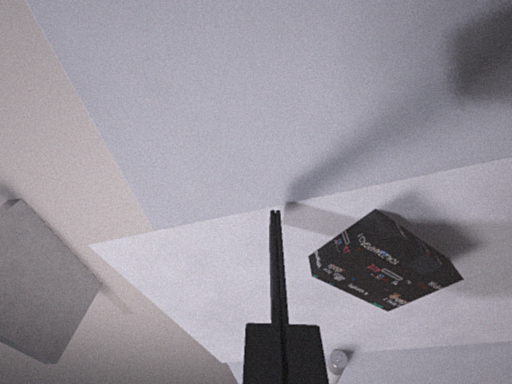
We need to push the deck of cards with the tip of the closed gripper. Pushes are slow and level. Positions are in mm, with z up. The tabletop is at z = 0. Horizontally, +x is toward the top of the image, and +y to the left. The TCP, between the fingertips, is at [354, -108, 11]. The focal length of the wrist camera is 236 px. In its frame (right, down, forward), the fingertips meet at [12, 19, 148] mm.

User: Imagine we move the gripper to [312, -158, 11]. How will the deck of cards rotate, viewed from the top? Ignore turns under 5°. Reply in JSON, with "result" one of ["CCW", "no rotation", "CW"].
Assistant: {"result": "CCW"}

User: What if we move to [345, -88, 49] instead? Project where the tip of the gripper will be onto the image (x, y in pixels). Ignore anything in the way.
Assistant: [237, 285]

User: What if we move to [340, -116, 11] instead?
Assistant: [284, 237]
